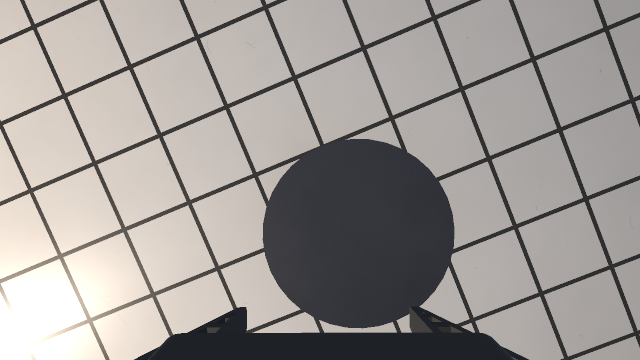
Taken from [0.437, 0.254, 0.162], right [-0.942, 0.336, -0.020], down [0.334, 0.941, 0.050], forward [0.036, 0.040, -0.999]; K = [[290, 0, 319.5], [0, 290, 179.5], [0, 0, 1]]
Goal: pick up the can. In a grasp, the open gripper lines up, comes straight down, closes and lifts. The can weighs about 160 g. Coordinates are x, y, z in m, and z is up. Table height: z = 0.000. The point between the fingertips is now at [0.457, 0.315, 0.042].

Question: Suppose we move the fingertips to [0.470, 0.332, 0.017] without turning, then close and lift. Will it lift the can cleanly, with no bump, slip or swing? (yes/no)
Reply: no
